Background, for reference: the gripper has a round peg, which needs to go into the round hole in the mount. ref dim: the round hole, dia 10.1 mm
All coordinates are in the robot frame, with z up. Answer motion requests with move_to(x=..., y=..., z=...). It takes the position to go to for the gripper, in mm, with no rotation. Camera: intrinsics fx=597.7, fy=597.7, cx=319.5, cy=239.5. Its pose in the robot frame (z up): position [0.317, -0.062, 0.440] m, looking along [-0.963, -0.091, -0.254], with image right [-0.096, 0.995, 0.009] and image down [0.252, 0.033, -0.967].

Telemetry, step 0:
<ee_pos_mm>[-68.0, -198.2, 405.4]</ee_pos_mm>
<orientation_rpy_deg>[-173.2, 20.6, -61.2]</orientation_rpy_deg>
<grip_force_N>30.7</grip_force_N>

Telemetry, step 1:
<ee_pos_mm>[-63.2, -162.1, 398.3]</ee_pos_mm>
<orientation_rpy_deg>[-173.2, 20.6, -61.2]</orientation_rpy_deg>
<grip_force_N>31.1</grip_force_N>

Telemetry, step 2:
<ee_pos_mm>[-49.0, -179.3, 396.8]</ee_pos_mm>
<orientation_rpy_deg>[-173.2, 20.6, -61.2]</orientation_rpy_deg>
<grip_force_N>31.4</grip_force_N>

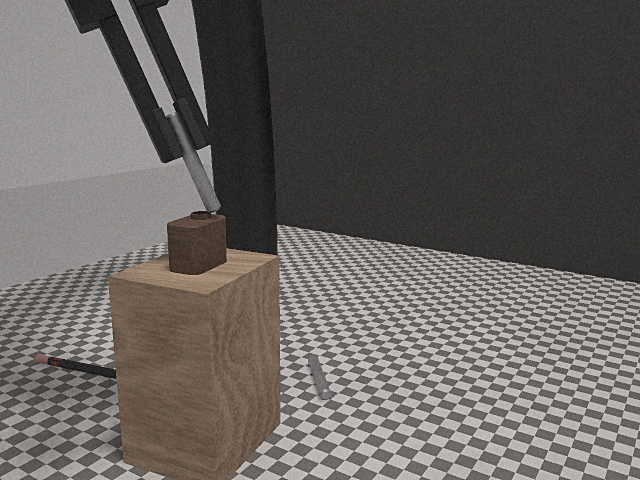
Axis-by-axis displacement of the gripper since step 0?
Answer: [19.0, 18.9, -8.6]
